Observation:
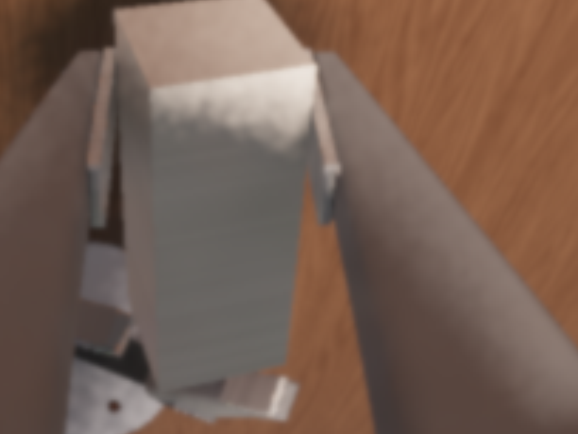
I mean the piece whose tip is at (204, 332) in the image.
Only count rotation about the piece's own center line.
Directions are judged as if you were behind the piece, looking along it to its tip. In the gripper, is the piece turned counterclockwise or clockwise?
Counterclockwise
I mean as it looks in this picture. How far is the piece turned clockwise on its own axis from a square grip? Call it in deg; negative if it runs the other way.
-15.4
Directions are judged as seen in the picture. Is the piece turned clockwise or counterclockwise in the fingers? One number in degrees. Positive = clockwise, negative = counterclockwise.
-15.4
